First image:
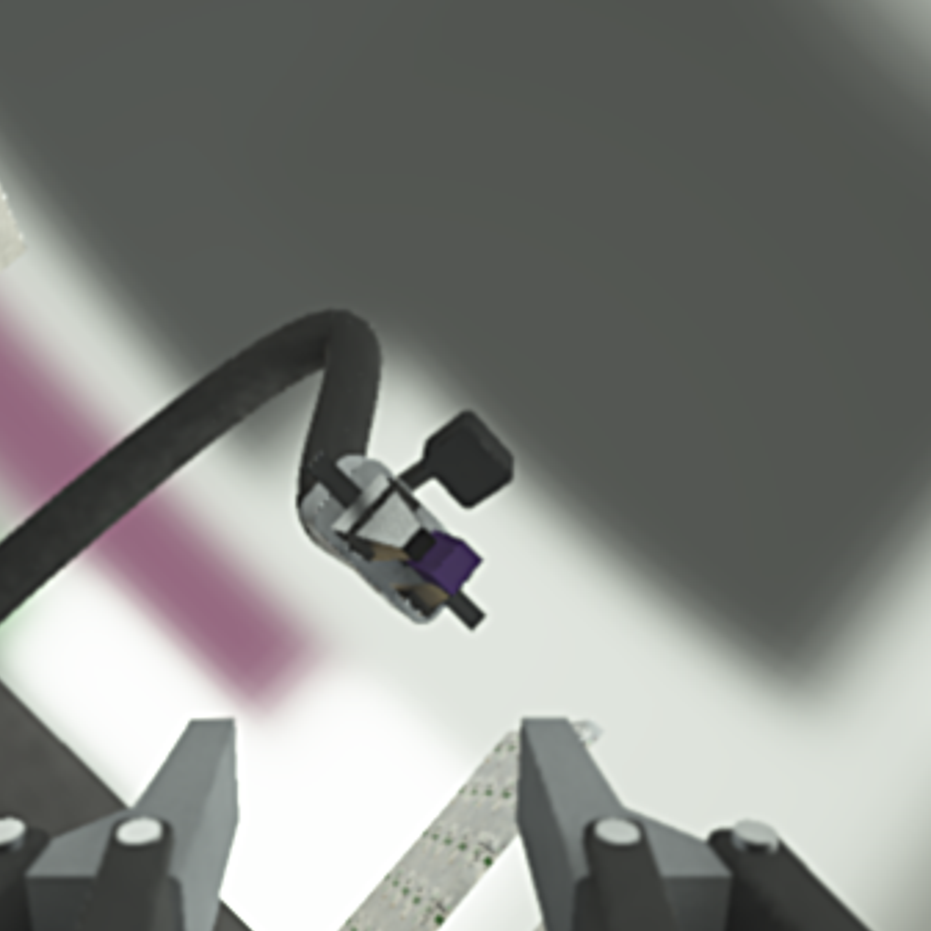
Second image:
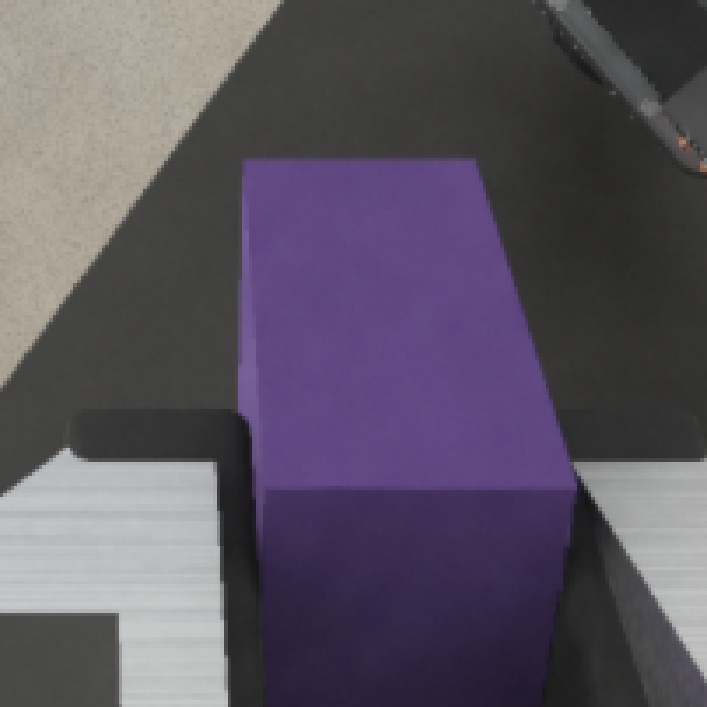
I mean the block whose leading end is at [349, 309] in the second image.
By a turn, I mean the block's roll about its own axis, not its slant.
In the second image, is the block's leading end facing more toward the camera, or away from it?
away
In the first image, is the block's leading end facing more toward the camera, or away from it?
toward
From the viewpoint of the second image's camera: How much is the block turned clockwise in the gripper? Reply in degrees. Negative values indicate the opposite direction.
0
